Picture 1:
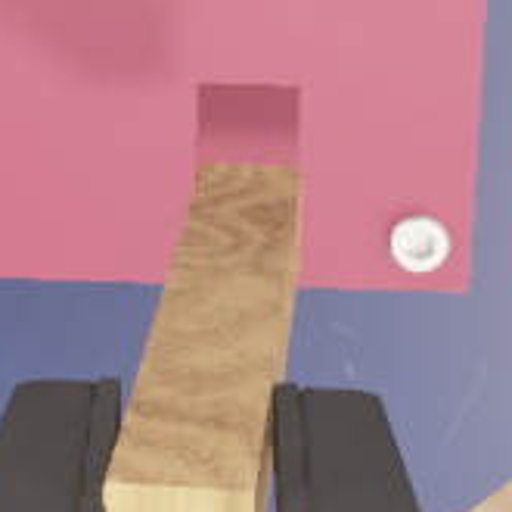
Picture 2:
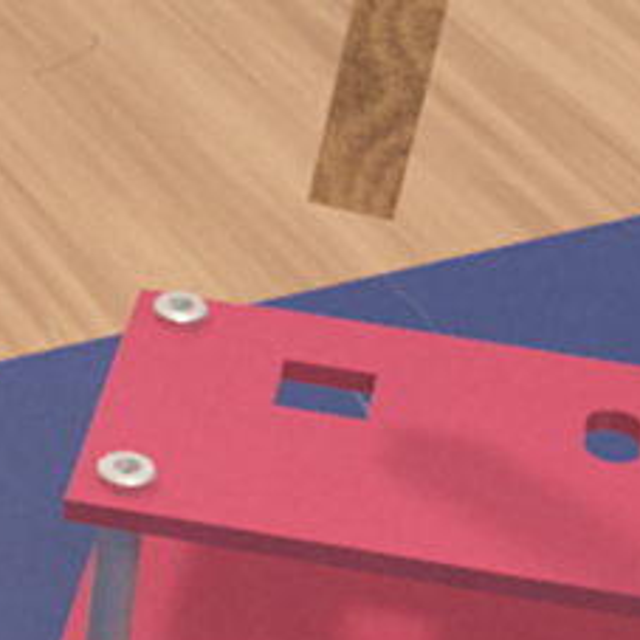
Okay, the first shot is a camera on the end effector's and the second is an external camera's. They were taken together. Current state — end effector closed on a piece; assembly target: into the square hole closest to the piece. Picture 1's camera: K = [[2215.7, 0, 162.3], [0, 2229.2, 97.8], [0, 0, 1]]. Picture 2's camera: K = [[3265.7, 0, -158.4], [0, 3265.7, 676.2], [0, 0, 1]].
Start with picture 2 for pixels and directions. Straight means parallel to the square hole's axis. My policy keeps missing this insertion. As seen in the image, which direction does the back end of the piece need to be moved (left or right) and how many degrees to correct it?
Left, 4 degrees

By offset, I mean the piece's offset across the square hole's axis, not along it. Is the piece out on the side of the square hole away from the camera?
Yes

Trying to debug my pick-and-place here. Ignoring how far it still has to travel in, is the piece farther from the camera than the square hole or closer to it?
Farther
